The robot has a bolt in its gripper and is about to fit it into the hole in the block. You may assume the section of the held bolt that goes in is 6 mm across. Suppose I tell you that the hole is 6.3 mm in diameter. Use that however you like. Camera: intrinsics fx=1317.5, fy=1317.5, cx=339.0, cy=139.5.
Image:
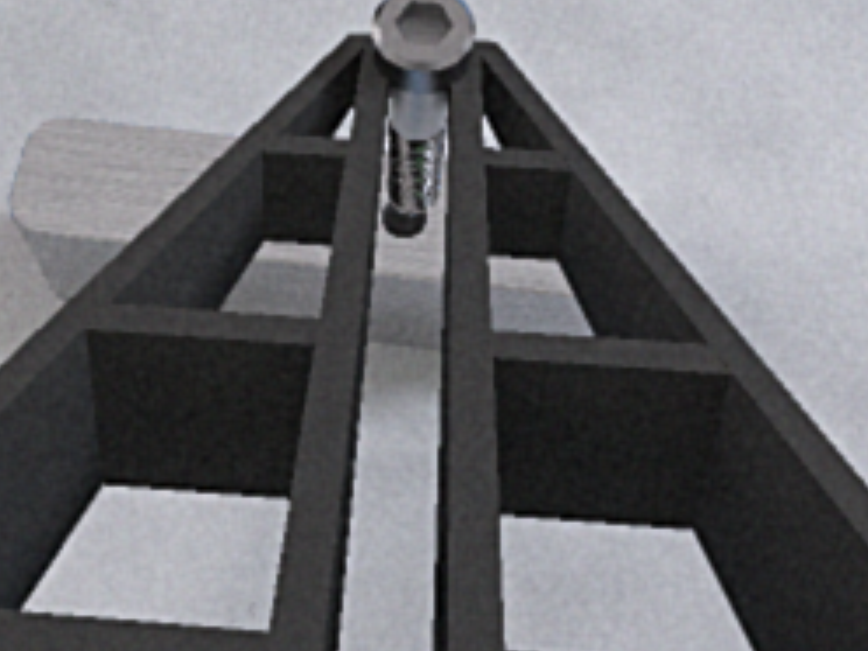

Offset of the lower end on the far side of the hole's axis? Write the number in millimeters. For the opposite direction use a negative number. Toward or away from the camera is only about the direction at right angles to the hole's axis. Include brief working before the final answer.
Lower end at (413, 191), hole at (404, 217)
Gap along the axis ≈ 30.8 mm
Pushed straight in, it lands at (406, 296)
Its miss has a component of 78.6 px toward the camera
Scale that way ≈ 6.86 px/mm
Offset = 78.6 / 6.86 = 11.5 mm
Answer: -11.5
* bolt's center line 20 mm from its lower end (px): (418, 100)
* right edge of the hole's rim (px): (427, 219)
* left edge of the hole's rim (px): (381, 216)
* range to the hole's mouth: 18.0 cm
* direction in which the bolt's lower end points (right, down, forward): [0.02, 0.48, 0.88]
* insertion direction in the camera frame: [0.02, 0.48, 0.88]
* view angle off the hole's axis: 26°
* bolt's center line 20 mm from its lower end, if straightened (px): (418, 100)
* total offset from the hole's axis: 11.5 mm
